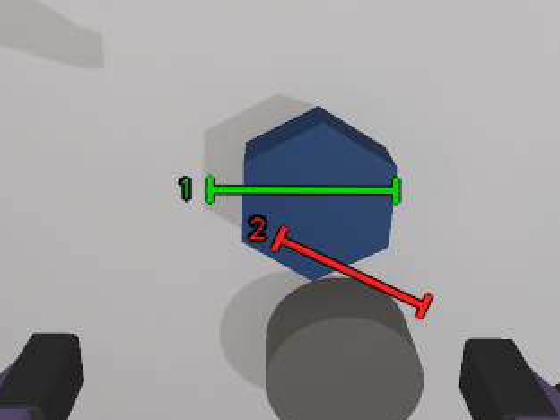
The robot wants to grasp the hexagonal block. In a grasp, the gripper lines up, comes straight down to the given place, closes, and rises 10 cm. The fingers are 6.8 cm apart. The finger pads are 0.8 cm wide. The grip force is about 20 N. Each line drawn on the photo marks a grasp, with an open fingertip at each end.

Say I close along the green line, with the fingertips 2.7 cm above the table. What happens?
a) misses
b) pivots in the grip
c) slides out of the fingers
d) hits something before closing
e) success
a
